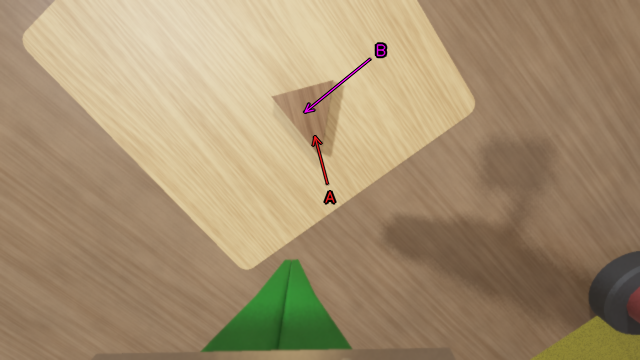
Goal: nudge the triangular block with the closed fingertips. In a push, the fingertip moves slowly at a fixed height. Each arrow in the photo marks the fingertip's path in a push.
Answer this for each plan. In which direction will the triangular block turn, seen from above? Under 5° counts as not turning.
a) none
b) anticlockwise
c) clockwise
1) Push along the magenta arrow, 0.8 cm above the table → b
